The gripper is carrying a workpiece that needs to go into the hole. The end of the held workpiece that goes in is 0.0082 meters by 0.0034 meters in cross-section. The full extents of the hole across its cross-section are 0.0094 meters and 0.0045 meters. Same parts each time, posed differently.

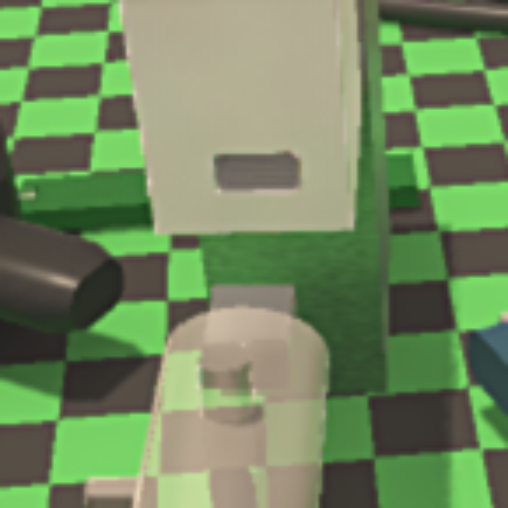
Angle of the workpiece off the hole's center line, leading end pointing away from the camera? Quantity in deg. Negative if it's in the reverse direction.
0
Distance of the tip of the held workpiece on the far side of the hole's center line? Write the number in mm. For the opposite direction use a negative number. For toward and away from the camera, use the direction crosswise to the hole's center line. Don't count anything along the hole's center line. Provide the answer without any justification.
0.1
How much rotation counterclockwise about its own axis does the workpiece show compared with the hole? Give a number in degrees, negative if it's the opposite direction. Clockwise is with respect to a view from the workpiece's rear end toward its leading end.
-2
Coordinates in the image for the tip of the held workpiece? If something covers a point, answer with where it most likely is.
(254, 298)
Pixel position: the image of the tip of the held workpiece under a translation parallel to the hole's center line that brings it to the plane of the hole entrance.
(271, 176)
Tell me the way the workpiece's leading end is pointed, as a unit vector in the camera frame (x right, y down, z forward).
[-0.01, -0.67, 0.74]

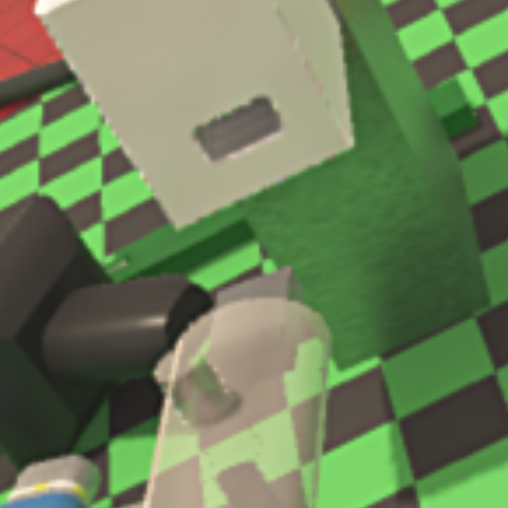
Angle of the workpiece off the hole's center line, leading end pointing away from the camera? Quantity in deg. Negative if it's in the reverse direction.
-3
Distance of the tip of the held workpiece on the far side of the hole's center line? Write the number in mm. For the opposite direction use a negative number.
4.4
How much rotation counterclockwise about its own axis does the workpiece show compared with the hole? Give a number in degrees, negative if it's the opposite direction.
-2
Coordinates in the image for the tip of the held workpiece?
(261, 290)
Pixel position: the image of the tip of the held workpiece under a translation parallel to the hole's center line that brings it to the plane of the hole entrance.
(258, 167)
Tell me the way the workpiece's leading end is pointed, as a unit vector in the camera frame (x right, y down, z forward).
[0.00, -0.68, 0.73]

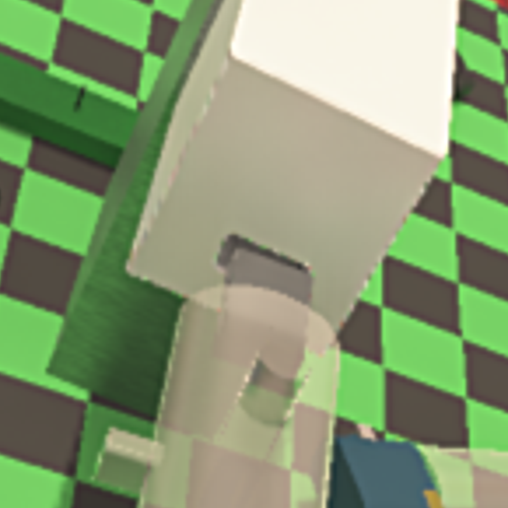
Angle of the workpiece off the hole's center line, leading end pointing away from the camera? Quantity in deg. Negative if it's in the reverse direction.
0
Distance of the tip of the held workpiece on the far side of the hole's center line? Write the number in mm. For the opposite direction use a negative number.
-4.5
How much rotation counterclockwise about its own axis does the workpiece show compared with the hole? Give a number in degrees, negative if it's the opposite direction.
4
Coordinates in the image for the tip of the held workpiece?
(270, 272)
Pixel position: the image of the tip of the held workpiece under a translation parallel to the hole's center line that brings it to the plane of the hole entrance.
(277, 235)
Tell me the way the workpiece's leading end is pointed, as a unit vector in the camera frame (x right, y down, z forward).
[0.02, -0.72, 0.69]

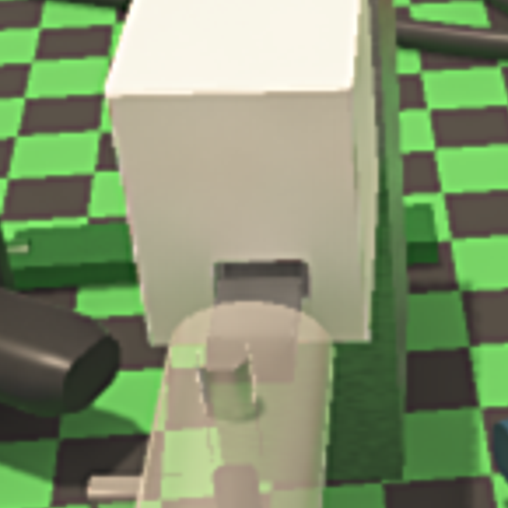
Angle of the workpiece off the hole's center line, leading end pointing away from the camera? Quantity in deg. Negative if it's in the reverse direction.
0
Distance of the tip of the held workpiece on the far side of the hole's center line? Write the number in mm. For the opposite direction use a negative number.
0.0
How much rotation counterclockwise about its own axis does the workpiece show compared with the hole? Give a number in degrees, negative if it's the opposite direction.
0
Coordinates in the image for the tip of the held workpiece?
(260, 290)
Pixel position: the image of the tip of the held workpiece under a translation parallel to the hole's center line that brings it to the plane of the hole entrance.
(261, 282)
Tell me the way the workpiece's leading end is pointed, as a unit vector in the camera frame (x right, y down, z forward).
[0.00, -0.68, 0.73]

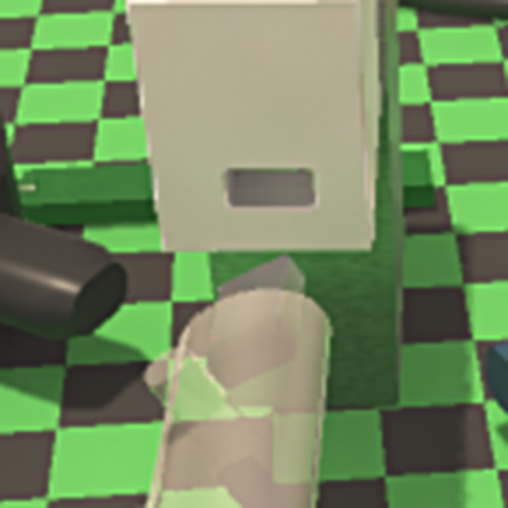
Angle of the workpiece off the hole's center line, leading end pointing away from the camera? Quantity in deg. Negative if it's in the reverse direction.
-2
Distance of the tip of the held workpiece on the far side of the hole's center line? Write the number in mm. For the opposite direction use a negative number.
1.3
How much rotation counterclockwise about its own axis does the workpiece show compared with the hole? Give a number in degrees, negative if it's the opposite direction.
28
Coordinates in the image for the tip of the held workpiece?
(262, 280)
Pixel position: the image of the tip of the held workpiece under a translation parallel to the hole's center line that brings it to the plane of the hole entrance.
(273, 201)
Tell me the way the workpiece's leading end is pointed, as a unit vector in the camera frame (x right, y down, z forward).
[0.00, -0.70, 0.71]
